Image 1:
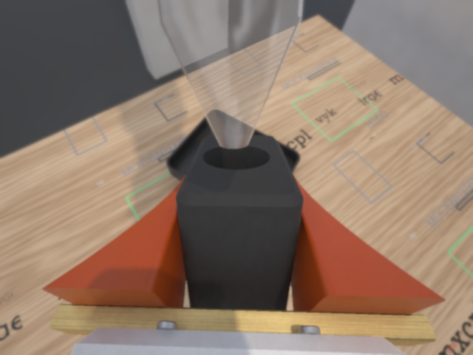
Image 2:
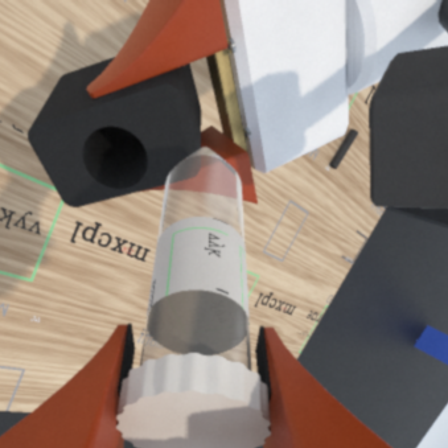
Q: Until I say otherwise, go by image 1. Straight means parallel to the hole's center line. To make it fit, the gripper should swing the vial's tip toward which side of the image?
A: Left
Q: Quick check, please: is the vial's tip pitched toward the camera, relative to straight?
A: Yes
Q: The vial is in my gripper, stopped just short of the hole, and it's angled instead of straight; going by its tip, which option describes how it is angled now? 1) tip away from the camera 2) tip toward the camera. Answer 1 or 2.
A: 2
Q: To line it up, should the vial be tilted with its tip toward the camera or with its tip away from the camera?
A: Tilt it 2° with its tip away from the camera.
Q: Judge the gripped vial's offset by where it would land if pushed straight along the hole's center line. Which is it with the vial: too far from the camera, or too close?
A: Too close to the camera, 36 mm.
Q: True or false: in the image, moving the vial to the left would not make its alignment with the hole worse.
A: False
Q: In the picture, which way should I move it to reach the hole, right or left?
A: right
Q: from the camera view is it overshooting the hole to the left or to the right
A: to the left
